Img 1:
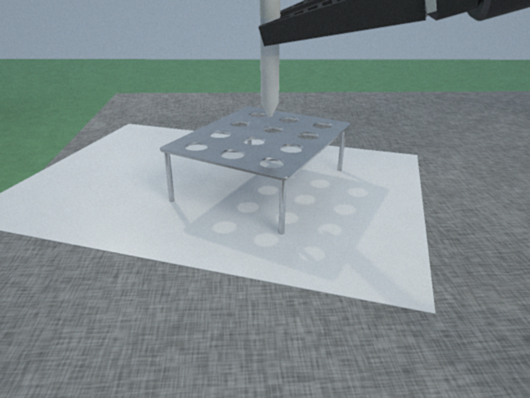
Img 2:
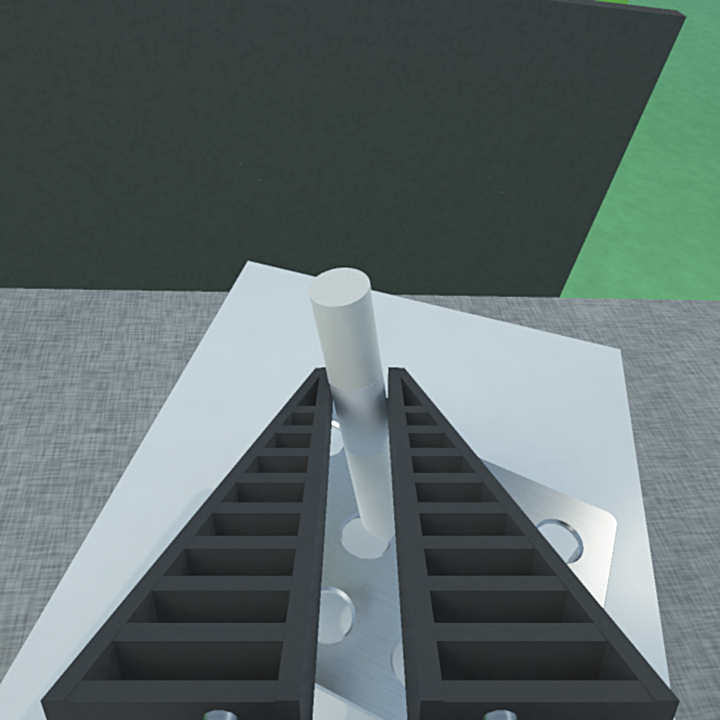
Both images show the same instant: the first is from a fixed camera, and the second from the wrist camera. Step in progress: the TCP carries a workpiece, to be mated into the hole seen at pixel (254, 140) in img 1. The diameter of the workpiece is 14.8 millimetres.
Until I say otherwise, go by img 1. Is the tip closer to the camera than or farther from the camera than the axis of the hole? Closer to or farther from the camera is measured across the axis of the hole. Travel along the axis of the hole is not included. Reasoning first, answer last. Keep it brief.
Img 1: tip at [269, 115], hole at [254, 140]
Img 2: tip at [386, 536], hole at [366, 535]
Let g be the gap along the axis, d the offset away from img 1's camera, and s the offset to the right in img 1
s ≈ 13.4 mm
In img 1 it looks 21.3 mm out along the axis: 0.94 g + 0.34 d - 0.01 s = 21.3
In img 2 it looks 7.1 mm across the axis (right is positive): 0.95 d + 0.32 s = 7.1
Solving: g = 21.7 mm, d = 3.0 mm
Answer: farther

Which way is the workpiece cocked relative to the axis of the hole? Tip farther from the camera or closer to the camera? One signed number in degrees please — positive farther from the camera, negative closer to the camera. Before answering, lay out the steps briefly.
If it were straight, the workpiece would be seen about 73° from end-on
It's seen about 58° from end-on
Its back end leans 73 - 58 = 15° closer to the camera, so its tip points farther from the camera
Answer: +15

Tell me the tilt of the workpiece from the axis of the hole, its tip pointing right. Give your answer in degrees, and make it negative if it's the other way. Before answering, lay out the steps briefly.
Tip at [269, 115]
50 mm back along its center line: [269, 60]
If it were straight, that would be at [271, 55]
The difference has a component of 1.4 px left
At about 1.26 px/mm, that's 1.4 / 1.26 = 1.1 mm
Its back end leans asin(1.1 / 50) = 1° that way, so its tip points right
Answer: +1
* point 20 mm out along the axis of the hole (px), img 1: [254, 118]
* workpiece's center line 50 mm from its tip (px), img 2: [369, 450]
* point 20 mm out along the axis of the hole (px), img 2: [373, 506]
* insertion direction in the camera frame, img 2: [-0.14, 0.71, 0.69]
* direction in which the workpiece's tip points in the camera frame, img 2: [0.13, 0.71, 0.69]
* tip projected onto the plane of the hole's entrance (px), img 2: [376, 566]
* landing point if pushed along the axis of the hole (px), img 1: [269, 139]
